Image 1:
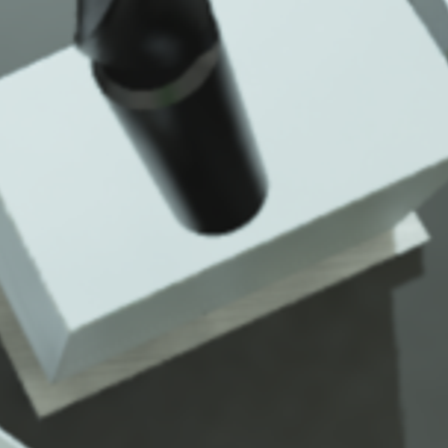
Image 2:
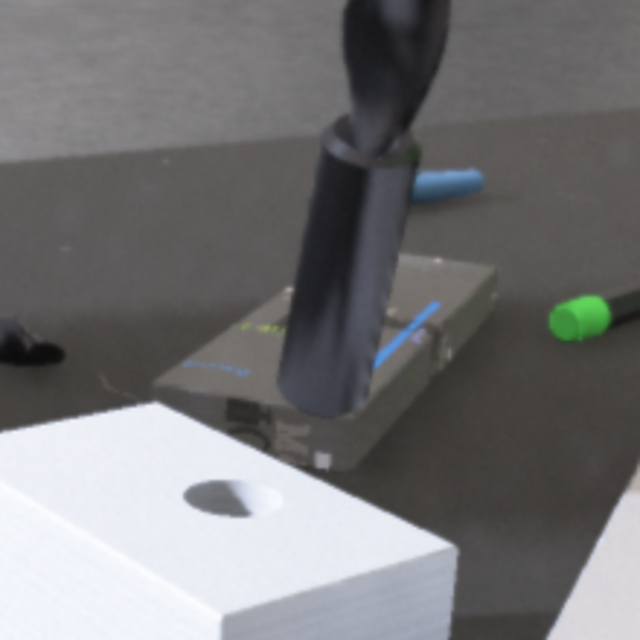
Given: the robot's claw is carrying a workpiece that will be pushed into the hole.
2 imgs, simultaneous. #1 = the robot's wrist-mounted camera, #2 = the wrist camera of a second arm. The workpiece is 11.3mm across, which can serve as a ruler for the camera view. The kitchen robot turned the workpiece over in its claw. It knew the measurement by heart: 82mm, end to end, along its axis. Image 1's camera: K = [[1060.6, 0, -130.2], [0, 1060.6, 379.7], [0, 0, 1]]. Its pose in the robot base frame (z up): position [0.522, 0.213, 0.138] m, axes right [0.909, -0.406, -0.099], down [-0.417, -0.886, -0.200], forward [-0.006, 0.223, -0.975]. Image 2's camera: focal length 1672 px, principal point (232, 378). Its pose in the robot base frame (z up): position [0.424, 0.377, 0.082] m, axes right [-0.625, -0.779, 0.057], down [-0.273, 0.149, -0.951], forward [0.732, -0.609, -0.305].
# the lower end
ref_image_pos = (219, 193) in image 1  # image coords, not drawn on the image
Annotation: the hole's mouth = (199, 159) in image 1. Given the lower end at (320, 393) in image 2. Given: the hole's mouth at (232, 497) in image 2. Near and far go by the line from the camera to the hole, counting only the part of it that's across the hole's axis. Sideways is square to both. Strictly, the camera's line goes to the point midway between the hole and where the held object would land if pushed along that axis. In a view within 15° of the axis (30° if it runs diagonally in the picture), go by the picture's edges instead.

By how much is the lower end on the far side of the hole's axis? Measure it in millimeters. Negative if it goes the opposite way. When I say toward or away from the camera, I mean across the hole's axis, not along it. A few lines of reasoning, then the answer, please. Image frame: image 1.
Image 1: lower end at (219, 193), hole at (199, 159)
Image 2: lower end at (320, 393), hole at (232, 497)
Let g be the gap along the axis, d the offset away from image 1's camera, and s the offset to the right in image 1
s ≈ 4.1 mm
In image 1 it looks -2.6 mm out along the axis: 0.43 g + 0.9 d - 0.03 s = -2.6
In image 2 it looks 13.4 mm out along the axis: 0.93 g + 0.09 d + 0.36 s = 13.4
Solving: g = 13.7 mm, d = -9.3 mm
=> -9.3

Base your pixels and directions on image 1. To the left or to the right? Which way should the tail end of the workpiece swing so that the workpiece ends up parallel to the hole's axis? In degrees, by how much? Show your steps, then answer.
Lower end at (219, 193)
30 mm back along its center line: (166, 78)
If it were straight, that would be at (293, 68)
The difference has a component of 107.4 px to the left
At about 11.22 px/mm, that's 107.4 / 11.22 = 9.6 mm
Its tail end leans asin(9.6 / 30) = 19° that way, so its lower end points to the right
=> Right, 19°
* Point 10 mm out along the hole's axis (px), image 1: (216, 126)
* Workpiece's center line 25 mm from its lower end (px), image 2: (355, 223)
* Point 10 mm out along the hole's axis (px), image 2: (237, 422)
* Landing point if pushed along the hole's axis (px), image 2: (312, 497)
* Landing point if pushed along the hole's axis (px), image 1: (195, 233)

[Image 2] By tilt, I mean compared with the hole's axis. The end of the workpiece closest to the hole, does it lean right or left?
It leans left.

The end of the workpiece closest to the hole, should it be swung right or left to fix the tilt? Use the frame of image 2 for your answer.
It should be swung right.
